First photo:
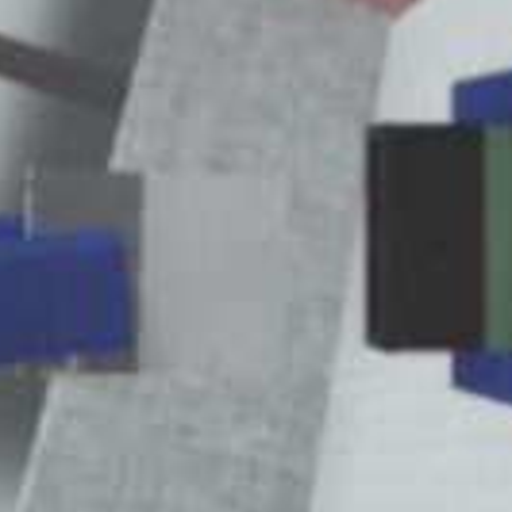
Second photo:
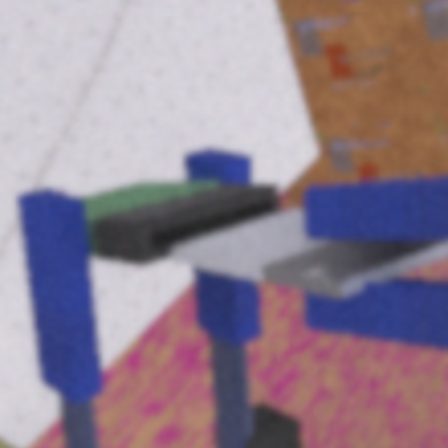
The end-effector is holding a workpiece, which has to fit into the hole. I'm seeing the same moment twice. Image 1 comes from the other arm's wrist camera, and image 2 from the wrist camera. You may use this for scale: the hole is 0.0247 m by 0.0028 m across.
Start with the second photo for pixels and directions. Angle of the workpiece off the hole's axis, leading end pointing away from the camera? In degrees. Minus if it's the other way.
-3
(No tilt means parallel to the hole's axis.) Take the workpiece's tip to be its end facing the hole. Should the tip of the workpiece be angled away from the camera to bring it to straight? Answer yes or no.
yes
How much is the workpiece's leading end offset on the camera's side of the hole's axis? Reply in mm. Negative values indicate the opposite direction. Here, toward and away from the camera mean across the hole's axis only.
4
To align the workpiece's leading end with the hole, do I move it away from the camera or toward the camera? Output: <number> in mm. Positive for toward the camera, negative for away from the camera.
-4
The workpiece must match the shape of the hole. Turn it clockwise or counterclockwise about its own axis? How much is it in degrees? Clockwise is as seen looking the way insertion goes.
clockwise, 1°
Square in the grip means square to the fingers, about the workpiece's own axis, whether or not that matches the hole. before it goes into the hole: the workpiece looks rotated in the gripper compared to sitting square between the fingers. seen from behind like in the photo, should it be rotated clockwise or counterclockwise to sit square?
clockwise
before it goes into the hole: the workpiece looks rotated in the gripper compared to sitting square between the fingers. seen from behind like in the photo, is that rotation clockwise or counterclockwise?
counterclockwise
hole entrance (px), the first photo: [372, 237]
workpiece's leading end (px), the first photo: [285, 274]
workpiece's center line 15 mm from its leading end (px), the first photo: [169, 273]
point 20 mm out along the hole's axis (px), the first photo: [219, 238]
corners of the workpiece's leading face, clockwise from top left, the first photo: [285, 179], [291, 178], [286, 372], [280, 369]
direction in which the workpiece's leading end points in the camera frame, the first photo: [0.96, 0.03, 0.28]
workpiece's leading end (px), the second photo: [236, 234]
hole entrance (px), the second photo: [214, 223]
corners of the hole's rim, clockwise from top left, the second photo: [149, 233], [271, 198], [273, 215], [152, 250]
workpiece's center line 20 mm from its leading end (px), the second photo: [336, 251]
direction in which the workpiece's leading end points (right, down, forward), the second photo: [-0.50, -0.12, 0.86]
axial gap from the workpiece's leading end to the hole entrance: 11 mm
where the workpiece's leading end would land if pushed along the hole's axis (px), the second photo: [190, 230]
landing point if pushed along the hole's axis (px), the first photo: [372, 273]
